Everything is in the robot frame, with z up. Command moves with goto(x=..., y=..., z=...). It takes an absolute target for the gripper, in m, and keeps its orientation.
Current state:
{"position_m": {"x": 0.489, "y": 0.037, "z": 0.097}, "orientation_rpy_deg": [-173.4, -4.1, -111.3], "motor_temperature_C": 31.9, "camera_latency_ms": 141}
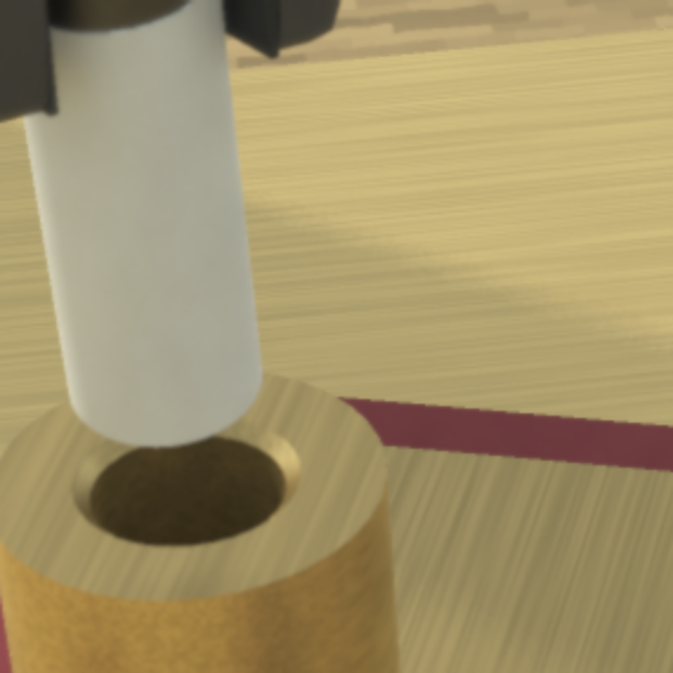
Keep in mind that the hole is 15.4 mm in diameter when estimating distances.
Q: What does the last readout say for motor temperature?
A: 31.9 C
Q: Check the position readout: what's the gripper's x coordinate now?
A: 0.489 m
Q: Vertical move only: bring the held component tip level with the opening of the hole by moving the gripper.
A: goto(x=0.489, y=0.037, z=0.084)
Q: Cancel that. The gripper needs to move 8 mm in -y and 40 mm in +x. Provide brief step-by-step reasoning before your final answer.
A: Now at {"x": 0.489, "y": 0.037, "z": 0.097}
Move by {"x": 0.040, "y": -0.008, "z": 0.000}
x: 0.489 + 0.040 = 0.529
y: 0.037 - 0.008 = 0.029
z: 0.097 + 0.000 = 0.097
Final answer: goto(x=0.529, y=0.029, z=0.097)
